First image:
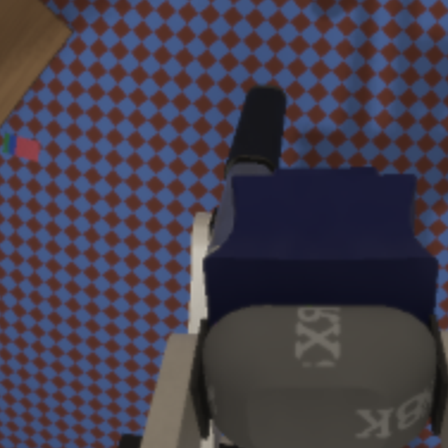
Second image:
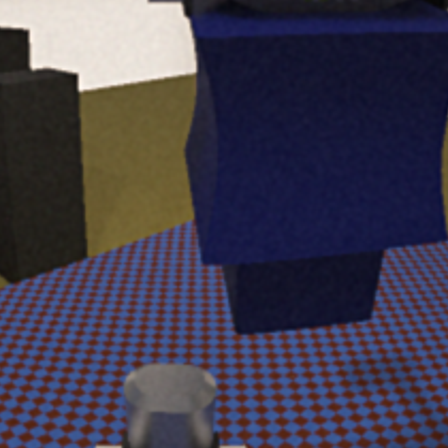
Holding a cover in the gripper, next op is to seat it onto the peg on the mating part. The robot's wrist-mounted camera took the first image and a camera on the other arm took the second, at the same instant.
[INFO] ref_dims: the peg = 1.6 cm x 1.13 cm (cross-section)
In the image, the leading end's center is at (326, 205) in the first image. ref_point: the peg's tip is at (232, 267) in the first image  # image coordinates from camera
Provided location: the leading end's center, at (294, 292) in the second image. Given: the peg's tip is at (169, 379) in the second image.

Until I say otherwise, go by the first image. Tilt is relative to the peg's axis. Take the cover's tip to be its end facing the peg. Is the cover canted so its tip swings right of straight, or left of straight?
Right
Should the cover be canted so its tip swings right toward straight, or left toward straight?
Left
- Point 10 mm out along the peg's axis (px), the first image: (228, 287)
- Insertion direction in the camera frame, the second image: [0.00, 0.91, 0.41]
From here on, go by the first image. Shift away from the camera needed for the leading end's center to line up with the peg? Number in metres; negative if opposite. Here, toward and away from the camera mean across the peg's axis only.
0.023
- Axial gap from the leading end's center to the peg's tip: 0.001 m
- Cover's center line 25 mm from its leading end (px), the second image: (303, 184)
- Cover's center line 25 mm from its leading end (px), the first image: (324, 255)
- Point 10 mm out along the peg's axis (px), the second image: (169, 339)
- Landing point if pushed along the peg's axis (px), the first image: (326, 203)
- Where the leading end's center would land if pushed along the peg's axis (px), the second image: (293, 297)
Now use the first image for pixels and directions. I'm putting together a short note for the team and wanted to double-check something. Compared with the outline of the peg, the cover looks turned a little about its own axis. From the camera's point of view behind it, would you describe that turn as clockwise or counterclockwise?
Counterclockwise
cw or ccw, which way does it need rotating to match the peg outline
cw
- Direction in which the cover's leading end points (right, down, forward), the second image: [0.04, 0.91, 0.41]
